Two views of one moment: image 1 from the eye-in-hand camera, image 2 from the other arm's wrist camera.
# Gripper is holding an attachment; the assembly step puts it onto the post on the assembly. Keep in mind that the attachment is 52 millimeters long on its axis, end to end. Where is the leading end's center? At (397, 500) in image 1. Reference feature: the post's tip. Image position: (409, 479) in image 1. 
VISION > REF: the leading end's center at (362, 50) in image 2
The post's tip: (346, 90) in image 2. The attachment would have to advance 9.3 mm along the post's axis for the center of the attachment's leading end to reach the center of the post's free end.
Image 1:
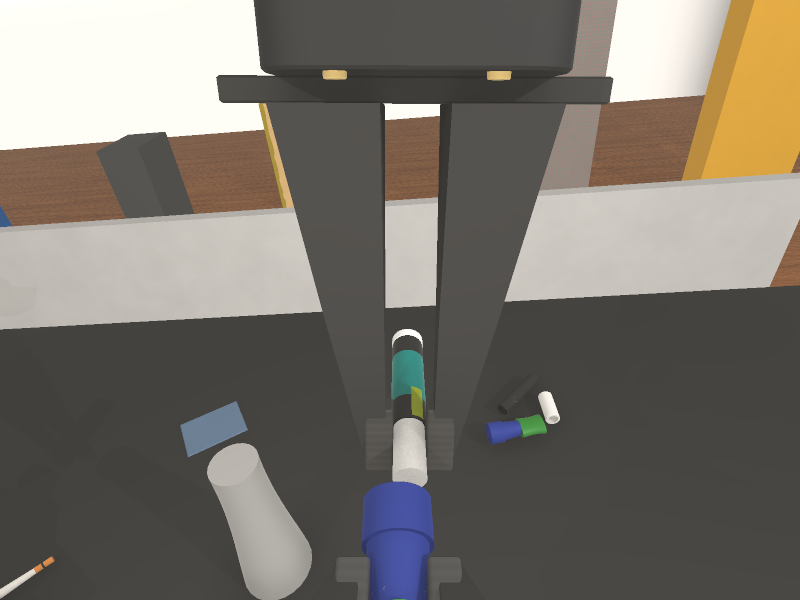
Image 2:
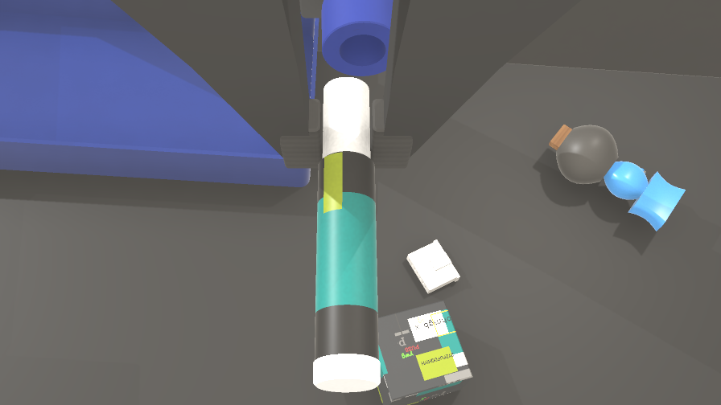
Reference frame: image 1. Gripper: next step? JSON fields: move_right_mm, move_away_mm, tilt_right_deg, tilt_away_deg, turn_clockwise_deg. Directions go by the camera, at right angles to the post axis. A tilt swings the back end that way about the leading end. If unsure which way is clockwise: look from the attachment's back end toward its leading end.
{"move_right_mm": 3.8, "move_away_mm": 3.3, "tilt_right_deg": -1, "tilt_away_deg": -3, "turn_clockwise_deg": 0}
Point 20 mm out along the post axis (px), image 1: (411, 542)
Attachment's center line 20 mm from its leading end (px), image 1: (398, 574)
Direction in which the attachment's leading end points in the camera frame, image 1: [-0.02, -0.59, 0.81]
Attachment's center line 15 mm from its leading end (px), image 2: (360, 4)
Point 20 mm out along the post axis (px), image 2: (346, 25)
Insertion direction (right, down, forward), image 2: [0.01, 0.89, -0.45]
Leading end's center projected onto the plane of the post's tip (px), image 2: (363, 82)
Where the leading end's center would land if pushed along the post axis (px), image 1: (397, 472)
